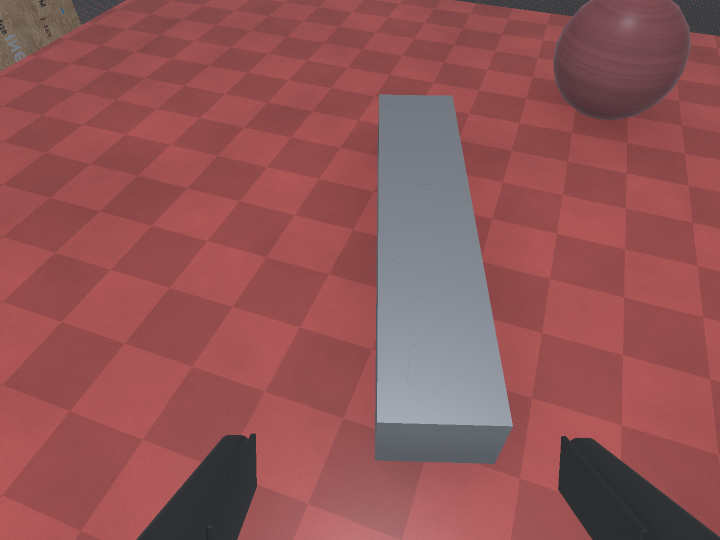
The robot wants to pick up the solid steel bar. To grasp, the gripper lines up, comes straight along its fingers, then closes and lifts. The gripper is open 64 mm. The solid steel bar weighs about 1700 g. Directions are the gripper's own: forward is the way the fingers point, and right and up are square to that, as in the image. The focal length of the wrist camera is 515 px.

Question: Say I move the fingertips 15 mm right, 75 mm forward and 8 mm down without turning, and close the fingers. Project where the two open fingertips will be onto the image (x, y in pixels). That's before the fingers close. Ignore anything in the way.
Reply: [342, 376] and [521, 378]

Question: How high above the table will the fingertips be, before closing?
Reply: 11 mm

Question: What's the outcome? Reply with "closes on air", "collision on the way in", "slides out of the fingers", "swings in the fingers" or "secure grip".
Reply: swings in the fingers

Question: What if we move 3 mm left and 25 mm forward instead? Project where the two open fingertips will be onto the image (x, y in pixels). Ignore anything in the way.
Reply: [265, 411] and [511, 413]

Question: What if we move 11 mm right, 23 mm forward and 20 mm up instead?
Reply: [318, 339] and [573, 341]
